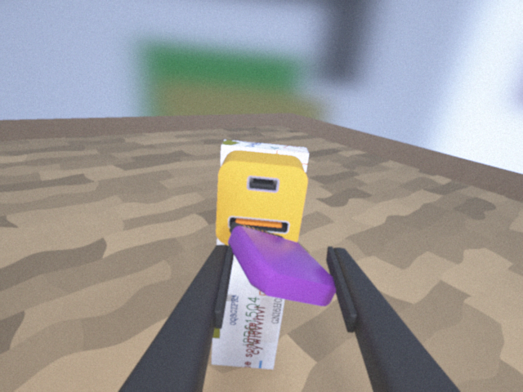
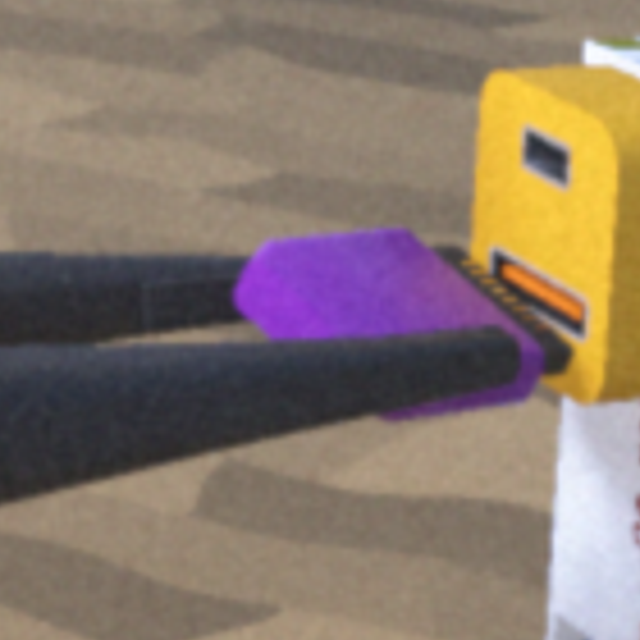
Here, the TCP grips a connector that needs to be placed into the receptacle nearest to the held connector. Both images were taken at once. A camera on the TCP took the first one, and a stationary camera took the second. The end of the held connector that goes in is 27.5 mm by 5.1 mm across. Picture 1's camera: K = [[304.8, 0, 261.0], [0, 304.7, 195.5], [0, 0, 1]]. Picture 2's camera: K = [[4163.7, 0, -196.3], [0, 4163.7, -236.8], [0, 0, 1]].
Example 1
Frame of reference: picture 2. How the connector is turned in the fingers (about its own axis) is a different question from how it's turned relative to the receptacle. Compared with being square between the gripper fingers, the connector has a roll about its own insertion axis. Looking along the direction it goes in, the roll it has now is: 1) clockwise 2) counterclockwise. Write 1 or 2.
1
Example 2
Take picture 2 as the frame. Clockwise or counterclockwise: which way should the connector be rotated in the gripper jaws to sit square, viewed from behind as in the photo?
Counterclockwise
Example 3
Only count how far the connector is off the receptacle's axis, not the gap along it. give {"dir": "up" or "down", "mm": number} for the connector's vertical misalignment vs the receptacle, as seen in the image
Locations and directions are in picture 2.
{"dir": "down", "mm": 2}
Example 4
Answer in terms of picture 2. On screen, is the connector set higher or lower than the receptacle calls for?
lower
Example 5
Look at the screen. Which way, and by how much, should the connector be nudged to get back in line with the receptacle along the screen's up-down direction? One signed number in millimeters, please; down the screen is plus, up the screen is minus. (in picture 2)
-2 mm
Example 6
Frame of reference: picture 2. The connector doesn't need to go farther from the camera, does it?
No, it doesn't.
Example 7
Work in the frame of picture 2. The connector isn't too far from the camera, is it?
Yes, it is.
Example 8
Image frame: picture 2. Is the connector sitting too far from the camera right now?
Yes
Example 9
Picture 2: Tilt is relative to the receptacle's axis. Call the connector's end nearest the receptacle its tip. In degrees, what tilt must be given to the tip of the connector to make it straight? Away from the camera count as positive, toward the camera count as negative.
-22°
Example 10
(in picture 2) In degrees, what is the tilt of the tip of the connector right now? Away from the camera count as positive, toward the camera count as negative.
+22°
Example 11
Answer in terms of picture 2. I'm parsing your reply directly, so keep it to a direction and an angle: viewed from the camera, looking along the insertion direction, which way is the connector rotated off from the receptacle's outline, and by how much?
clockwise 20°
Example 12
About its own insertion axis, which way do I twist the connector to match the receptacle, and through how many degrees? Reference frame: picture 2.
Counterclockwise, through 20 degrees.
